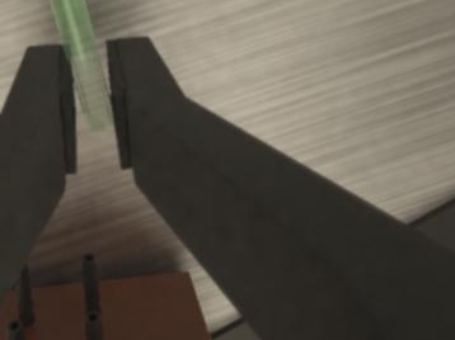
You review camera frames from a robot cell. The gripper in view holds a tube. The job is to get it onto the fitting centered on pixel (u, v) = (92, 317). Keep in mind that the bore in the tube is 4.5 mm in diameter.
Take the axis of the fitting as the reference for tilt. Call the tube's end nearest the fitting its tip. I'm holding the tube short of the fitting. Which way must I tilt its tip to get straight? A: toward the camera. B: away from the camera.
A

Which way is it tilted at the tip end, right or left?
right

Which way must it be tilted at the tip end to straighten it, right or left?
left

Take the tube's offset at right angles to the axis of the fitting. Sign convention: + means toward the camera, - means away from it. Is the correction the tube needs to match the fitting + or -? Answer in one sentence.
The correction is +.

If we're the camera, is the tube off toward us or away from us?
away from us

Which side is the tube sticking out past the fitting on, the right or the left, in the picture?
right

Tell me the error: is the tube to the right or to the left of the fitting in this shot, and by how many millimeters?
To the right, 5.4 millimeters
